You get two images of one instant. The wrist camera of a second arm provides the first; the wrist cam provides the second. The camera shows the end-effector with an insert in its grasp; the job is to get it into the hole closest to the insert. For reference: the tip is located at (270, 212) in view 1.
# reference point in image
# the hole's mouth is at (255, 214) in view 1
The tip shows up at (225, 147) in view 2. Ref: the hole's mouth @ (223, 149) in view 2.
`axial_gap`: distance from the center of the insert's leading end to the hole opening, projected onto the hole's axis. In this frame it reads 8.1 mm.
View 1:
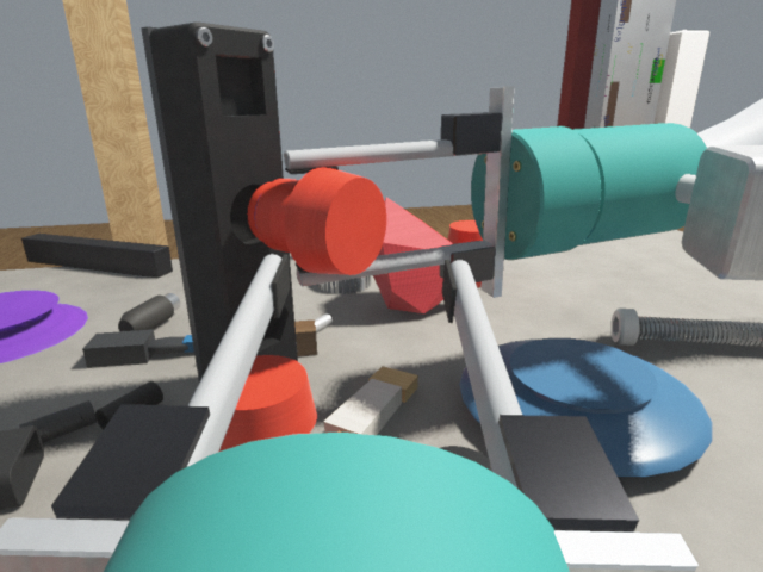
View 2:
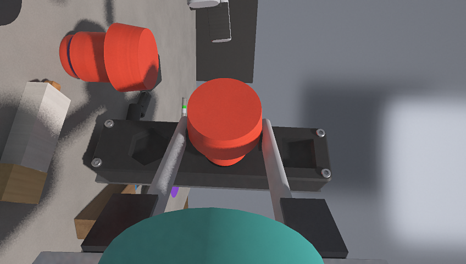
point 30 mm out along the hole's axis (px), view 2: (222, 130)
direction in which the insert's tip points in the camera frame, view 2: [-0.02, 0.47, 0.88]
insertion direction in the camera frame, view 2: [-0.01, 0.47, 0.88]
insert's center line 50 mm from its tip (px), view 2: (224, 110)
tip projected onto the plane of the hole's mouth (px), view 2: (225, 152)
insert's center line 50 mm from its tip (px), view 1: (352, 226)
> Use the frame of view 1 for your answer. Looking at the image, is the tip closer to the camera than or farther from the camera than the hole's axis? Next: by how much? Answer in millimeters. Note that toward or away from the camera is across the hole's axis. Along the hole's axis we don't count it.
farther, 2.0 mm
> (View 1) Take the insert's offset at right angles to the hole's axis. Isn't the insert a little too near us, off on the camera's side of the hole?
No
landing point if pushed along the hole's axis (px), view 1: (259, 210)
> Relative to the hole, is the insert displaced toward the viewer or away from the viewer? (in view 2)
Toward the viewer
